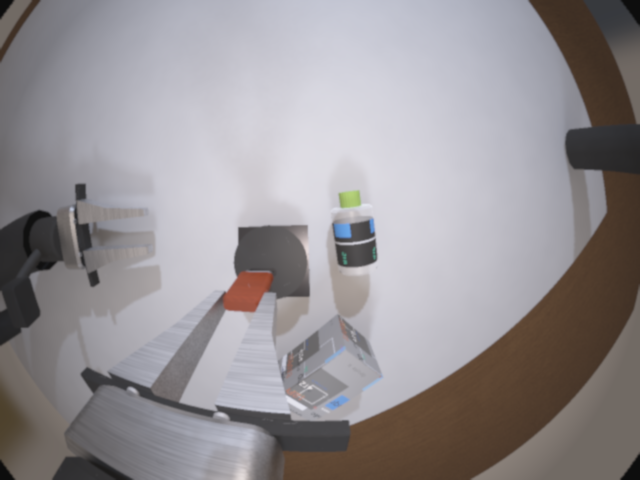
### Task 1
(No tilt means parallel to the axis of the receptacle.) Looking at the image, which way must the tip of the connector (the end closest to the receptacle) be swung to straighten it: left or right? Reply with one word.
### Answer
left
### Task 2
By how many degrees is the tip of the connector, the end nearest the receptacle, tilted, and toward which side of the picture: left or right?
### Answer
1.7° to the right
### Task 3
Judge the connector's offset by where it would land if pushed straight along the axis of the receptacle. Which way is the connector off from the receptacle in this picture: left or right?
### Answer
left
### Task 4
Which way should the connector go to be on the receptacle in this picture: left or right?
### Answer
right
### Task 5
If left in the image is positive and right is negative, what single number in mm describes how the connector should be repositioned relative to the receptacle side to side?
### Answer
-1.4 mm
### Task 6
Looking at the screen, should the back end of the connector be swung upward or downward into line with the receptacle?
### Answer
upward
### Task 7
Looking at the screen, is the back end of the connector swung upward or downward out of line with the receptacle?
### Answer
downward
